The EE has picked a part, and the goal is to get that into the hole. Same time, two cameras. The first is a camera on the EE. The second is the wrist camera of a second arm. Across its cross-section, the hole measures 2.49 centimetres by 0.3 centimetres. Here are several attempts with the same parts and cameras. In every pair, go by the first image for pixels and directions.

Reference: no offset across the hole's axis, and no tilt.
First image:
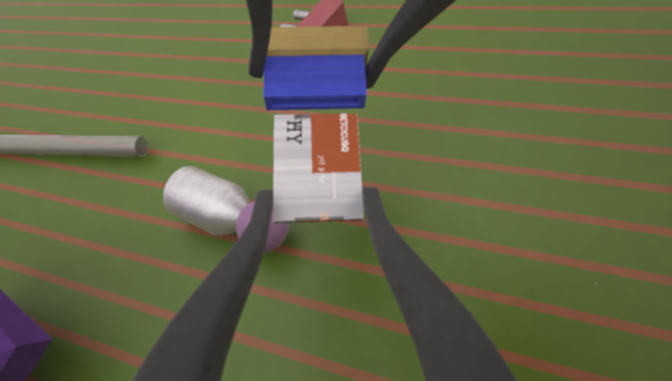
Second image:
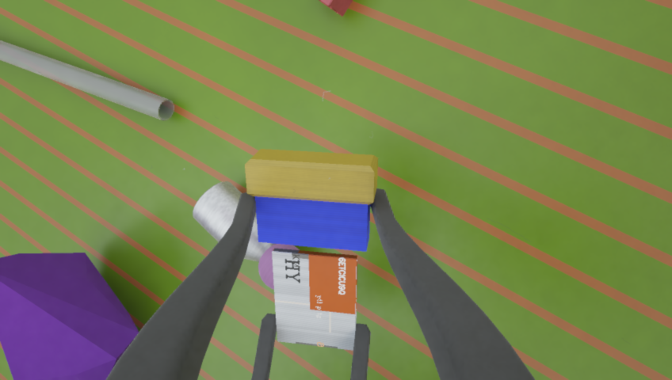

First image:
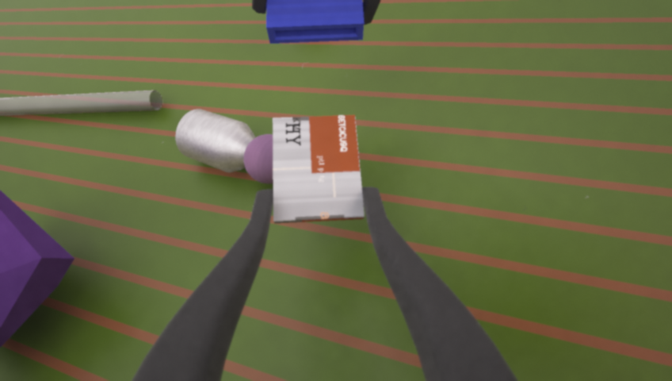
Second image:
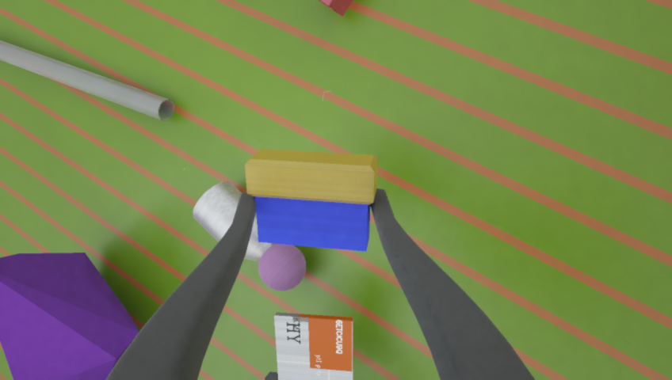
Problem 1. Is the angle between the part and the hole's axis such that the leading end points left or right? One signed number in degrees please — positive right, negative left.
-1

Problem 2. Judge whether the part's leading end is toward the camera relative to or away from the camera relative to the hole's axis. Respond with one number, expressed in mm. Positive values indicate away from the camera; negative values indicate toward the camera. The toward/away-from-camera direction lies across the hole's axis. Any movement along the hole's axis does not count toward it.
+2.6

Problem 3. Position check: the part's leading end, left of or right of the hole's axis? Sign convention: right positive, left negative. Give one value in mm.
-1.2
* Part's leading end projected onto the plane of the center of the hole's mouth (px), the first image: (312, 39)

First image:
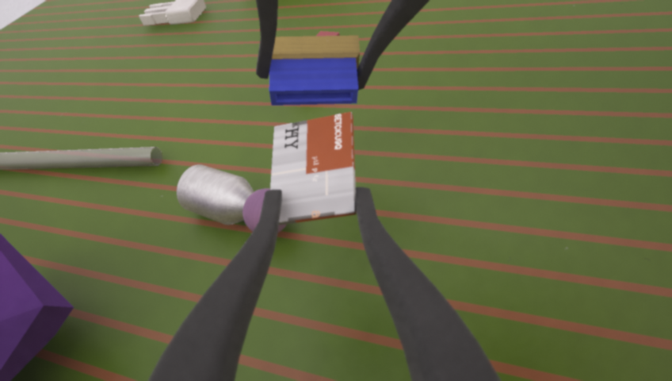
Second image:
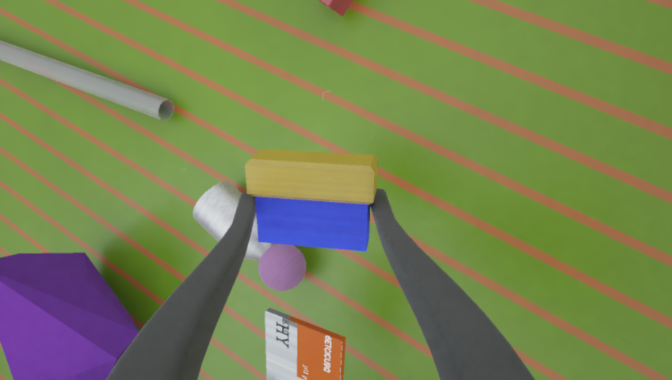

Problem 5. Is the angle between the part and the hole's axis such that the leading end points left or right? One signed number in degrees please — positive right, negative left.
+2

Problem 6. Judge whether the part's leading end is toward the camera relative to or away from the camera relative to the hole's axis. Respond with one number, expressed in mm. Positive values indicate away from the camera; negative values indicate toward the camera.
-12.3

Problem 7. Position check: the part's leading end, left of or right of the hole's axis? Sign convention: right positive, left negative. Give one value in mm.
-0.5
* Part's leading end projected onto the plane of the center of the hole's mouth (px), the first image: (311, 72)

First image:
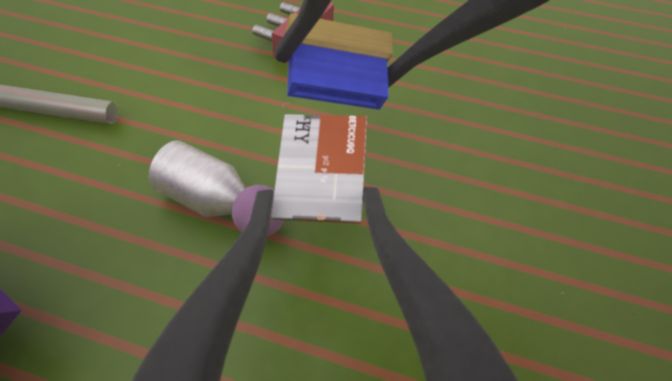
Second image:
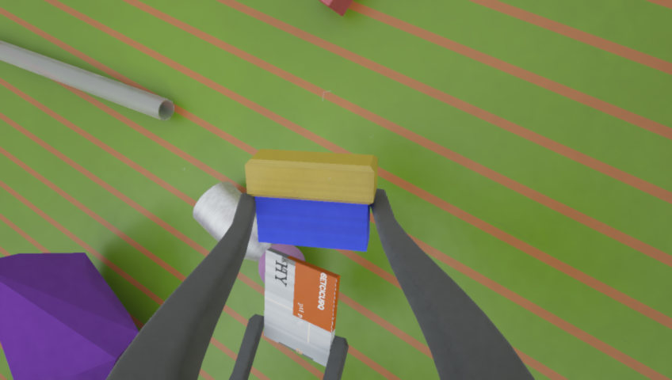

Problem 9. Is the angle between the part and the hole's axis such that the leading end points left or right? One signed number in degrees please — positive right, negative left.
+4

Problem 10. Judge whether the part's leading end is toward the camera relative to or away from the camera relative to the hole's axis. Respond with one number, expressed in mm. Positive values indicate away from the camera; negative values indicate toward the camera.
-1.0

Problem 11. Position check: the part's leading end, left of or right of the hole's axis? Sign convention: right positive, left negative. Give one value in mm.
-3.6
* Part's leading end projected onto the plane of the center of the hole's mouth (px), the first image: (326, 94)

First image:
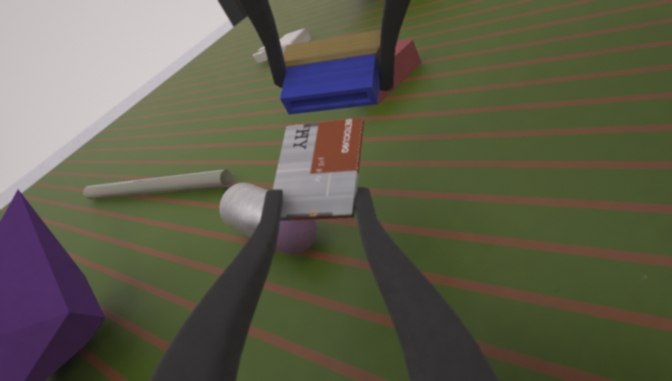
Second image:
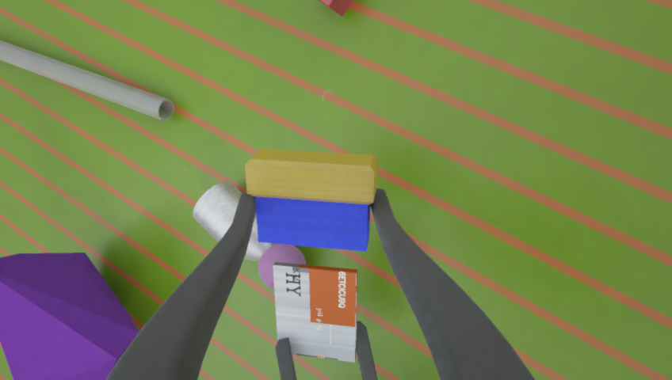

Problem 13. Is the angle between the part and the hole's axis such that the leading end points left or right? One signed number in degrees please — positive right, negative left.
0

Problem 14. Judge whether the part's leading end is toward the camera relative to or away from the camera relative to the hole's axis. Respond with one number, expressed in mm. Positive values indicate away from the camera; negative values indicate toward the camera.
0.0

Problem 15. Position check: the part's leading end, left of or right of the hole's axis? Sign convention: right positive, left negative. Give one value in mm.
0.0
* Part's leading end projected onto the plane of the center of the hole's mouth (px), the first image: (328, 101)

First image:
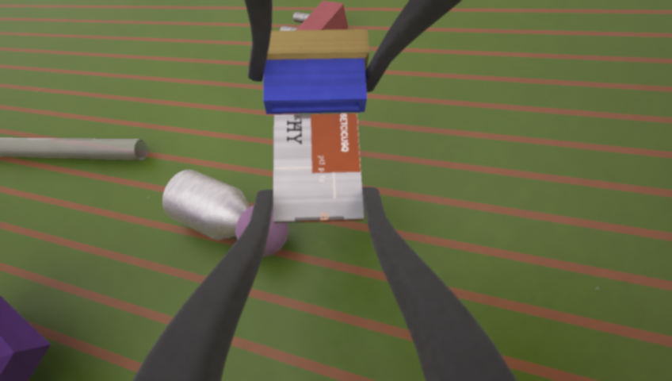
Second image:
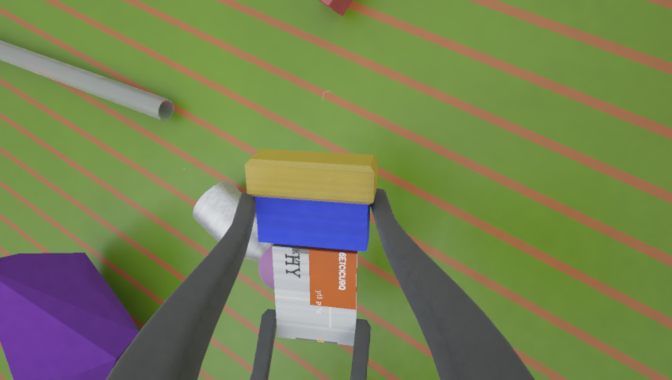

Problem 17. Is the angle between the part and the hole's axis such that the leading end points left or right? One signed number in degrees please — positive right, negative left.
0

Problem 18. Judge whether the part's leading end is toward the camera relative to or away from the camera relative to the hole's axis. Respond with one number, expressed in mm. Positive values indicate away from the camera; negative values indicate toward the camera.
+0.3

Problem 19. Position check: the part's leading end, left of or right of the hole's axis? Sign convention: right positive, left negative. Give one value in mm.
0.0
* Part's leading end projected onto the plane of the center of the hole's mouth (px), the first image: (315, 107)
